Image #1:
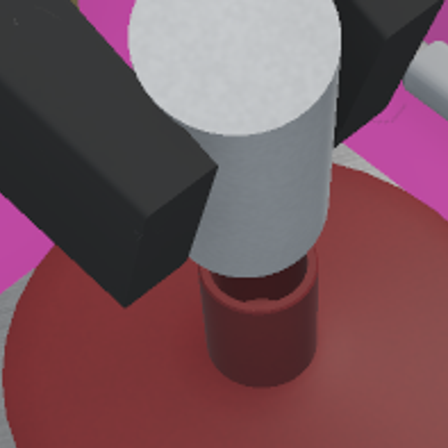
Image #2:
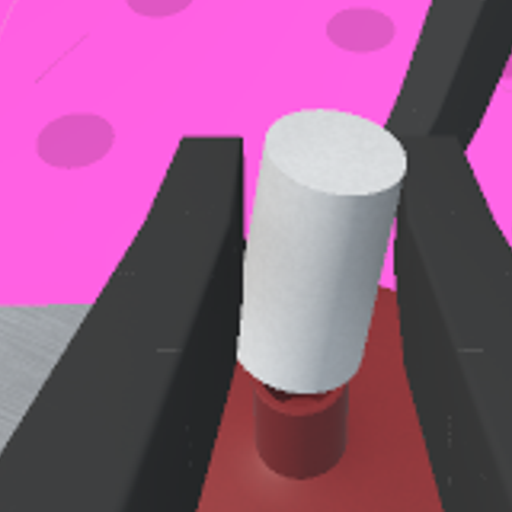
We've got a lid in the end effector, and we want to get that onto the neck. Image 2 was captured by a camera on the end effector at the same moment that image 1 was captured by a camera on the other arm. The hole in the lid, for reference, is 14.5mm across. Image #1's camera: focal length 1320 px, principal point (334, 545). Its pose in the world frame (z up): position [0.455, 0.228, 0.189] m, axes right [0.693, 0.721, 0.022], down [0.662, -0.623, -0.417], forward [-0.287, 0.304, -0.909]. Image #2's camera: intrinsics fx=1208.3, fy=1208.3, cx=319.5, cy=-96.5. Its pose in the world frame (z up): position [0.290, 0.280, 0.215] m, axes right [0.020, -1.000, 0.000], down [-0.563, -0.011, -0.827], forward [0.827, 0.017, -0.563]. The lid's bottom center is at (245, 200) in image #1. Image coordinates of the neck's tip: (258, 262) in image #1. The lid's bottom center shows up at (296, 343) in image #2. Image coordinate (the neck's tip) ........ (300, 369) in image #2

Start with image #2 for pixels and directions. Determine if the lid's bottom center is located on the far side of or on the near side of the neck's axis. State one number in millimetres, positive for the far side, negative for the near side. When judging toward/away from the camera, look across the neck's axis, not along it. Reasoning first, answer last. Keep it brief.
Image #2: bottom at (296, 343), neck at (300, 369)
Image #1: bottom at (245, 200), neck at (258, 262)
Let g be the gap along the axis, d the offset away from image #2's camera, and s the offset to the right in image #2
s ≈ -0.4 mm
In image #2 it looks 3.1 mm out along the axis: 0.57 g + 0.82 d = 3.1
In image #1 it looks 6.3 mm out along the axis: 0.6 g - 0.59 d - 0.55 s = 6.3
Solving: g = 8.2 mm, d = -1.9 mm
=> -1.9
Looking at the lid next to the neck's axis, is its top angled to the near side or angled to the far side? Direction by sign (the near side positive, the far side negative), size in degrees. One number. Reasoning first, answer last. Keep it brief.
If it were straight, the lid would be seen about 36° from end-on
It's seen about 47° from end-on
Its top leans 47 - 36 = 11° to the far side, so its bottom points to the near side
=> -11
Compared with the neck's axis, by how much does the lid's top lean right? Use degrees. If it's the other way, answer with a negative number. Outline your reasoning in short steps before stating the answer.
Bottom at (296, 343)
30 mm back along its center line: (335, 150)
If it were straight, that would be at (293, 180)
The difference has a component of 43.3 px right
At about 8.57 px/mm, that's 43.3 / 8.57 = 5.1 mm
Its top leans asin(5.1 / 30) = 10° that way, so its bottom points left
=> +10
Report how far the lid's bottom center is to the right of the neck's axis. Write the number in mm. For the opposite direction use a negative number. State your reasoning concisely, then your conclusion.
Bottom at (296, 343), neck at (300, 369)
Gap along the axis ≈ 8.3 mm
Pushed straight on, it lands at (297, 382)
Its miss has a component of 3.0 px left
Scale that way ≈ 7.52 px/mm
Offset = 3.0 / 7.52 = 0.4 mm
=> -0.4
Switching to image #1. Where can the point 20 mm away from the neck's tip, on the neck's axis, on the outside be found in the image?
(251, 132)
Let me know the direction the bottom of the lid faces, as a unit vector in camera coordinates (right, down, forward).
[-0.04, 0.18, 0.98]
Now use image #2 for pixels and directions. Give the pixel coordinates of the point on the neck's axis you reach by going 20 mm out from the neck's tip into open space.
(298, 271)
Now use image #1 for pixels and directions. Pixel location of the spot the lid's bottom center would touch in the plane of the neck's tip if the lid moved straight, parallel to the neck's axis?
(248, 250)
